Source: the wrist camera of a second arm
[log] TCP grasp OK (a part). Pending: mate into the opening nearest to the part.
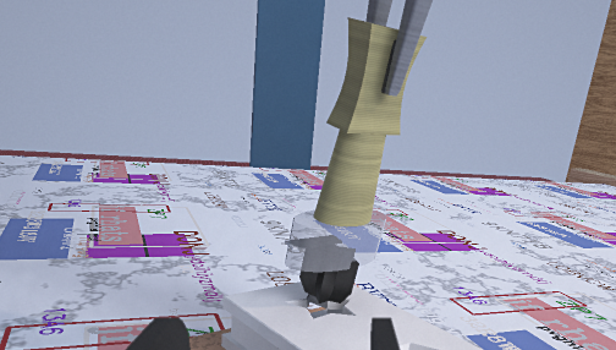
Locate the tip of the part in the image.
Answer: (324, 295)

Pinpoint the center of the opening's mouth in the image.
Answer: (323, 304)

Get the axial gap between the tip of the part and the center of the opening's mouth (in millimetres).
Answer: 1

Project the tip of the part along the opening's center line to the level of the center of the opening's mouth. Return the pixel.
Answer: (323, 298)

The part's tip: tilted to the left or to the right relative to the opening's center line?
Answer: Left

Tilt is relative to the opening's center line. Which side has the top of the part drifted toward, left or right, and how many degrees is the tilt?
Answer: Right, 7°

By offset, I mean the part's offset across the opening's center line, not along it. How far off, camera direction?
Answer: 6 mm too far from the camera.

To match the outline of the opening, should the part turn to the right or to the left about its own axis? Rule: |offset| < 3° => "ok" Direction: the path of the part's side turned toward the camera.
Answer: ok

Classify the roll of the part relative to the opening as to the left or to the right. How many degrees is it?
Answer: 0°

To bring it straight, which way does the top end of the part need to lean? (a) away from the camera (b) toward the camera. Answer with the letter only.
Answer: a

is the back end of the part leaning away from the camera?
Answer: no
